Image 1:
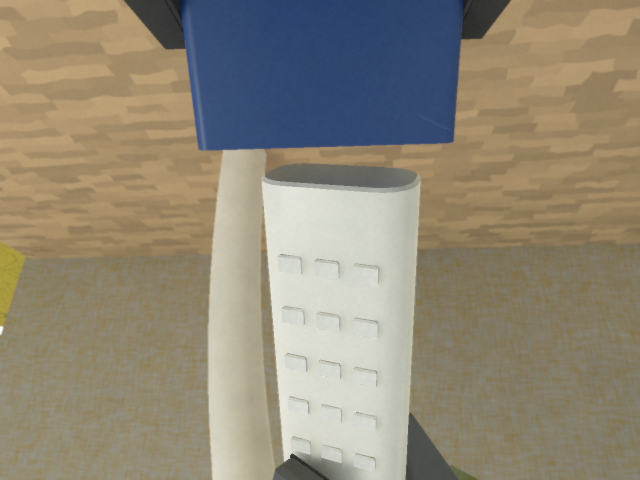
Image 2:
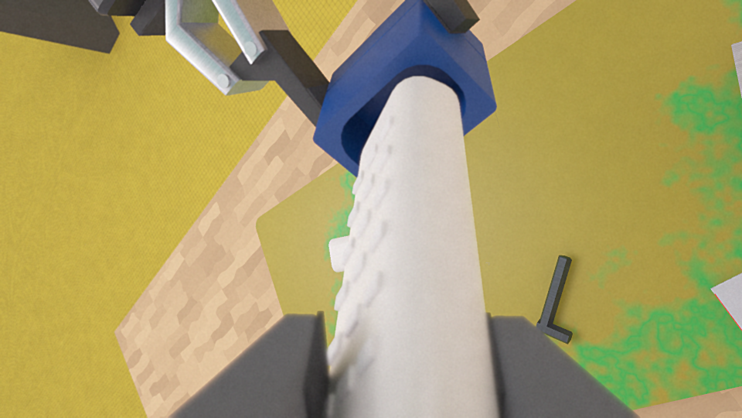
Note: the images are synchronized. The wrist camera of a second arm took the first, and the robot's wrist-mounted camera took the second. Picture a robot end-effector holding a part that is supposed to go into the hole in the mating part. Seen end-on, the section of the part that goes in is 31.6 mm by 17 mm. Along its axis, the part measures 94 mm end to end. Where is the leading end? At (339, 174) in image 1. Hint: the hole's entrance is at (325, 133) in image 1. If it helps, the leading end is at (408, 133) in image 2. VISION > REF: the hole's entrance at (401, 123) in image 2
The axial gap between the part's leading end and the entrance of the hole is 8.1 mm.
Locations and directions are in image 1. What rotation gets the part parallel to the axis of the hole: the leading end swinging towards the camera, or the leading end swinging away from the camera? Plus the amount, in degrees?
away, 1°

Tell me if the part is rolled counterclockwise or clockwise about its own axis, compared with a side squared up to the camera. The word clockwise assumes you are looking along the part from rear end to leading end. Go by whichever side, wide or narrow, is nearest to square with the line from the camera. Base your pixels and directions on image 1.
counterclockwise

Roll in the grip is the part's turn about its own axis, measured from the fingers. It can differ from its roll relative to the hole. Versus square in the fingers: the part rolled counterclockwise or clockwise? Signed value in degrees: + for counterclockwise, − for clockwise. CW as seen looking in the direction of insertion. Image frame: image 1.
-26

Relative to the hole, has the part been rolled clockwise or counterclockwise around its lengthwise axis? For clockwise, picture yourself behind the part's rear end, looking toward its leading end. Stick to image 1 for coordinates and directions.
counterclockwise

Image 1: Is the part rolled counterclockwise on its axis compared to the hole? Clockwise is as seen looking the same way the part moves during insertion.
yes
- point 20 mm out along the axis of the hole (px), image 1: (327, 230)
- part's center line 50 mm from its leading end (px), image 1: (342, 378)
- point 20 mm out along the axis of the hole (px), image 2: (399, 164)
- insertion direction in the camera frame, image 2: [0.08, -0.61, 0.79]
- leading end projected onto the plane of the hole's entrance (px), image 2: (408, 117)
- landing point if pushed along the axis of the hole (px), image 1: (338, 133)

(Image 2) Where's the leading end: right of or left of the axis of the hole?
right

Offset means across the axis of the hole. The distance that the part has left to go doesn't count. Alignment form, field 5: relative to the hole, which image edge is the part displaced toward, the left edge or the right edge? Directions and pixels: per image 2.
Right edge
